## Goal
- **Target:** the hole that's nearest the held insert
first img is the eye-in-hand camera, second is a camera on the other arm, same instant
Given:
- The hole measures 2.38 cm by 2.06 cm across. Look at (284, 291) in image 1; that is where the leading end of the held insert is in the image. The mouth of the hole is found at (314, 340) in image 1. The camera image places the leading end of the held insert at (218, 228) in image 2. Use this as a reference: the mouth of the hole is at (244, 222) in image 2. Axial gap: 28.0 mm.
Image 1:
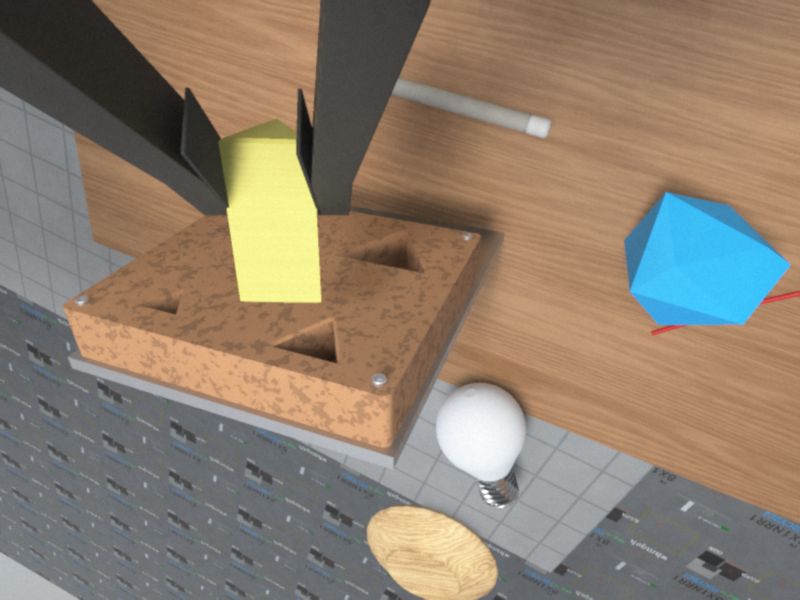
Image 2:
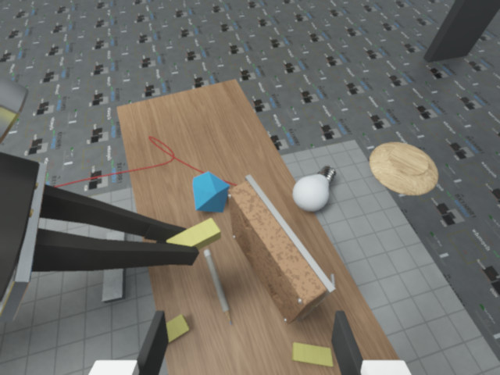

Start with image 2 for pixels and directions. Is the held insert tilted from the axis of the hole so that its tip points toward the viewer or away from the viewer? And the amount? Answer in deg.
toward, 1 deg

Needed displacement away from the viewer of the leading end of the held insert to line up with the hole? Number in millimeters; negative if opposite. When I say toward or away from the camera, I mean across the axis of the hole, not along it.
+12.9

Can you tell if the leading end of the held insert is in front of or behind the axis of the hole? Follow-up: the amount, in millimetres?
in front, 12.9 mm

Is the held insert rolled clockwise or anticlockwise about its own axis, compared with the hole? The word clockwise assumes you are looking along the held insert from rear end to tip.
anticlockwise

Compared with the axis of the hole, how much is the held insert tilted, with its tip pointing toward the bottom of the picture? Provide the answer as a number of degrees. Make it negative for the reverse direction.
+1
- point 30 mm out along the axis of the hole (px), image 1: (307, 261)
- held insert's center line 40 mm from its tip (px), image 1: (271, 153)
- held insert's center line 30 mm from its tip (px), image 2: (187, 244)
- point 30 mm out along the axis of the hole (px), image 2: (217, 236)
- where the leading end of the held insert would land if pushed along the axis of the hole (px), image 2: (244, 214)
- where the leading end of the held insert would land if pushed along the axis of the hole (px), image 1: (293, 367)
